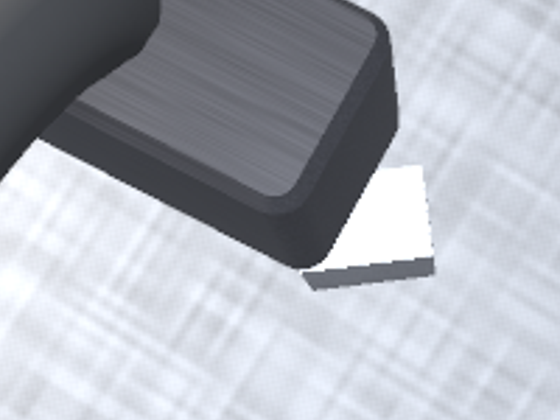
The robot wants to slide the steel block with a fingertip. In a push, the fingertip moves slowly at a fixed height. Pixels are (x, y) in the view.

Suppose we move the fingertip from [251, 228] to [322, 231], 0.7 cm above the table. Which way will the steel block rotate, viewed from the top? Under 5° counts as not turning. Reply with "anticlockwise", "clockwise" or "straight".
straight
